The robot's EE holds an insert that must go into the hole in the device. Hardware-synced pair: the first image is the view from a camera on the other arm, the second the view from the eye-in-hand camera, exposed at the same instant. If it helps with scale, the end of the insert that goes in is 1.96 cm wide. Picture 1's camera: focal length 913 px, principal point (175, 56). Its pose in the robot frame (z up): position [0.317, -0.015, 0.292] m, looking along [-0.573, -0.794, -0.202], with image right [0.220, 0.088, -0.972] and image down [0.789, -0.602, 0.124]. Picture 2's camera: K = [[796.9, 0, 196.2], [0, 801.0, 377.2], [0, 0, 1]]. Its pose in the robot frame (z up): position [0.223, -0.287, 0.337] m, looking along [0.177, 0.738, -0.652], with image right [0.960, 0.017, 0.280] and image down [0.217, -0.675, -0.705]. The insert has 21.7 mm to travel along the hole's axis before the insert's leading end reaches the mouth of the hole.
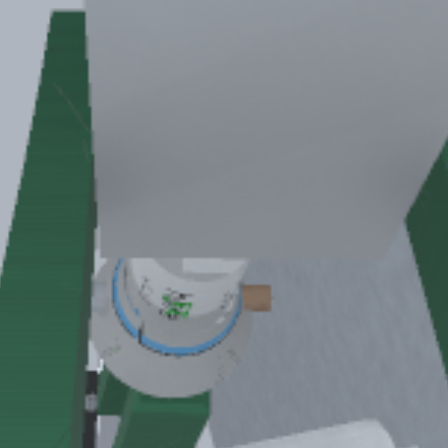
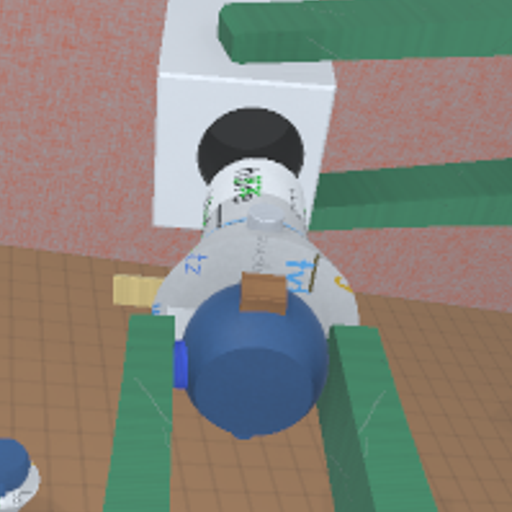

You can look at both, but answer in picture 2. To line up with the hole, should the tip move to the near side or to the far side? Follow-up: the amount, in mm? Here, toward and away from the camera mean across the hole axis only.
far side, 2.6 mm
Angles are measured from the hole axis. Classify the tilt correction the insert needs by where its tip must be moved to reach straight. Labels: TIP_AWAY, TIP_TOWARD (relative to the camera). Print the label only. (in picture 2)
TIP_TOWARD
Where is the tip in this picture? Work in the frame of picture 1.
(198, 225)
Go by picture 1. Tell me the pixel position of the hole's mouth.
(226, 156)
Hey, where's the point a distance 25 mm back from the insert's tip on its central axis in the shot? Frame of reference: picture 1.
(179, 282)
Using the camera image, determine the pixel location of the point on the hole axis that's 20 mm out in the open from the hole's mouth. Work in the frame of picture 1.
(215, 220)
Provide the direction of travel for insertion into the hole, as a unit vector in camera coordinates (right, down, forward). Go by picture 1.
[0.04, -0.59, -0.80]
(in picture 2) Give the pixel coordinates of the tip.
(254, 202)
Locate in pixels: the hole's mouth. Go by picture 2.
(250, 157)
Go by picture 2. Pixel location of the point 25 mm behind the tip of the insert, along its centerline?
(254, 272)
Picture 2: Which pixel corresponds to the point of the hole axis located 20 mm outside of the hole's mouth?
(252, 209)
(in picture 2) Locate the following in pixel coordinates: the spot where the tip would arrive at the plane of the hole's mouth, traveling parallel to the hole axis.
(252, 146)
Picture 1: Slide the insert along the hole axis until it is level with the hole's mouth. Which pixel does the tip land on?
(207, 157)
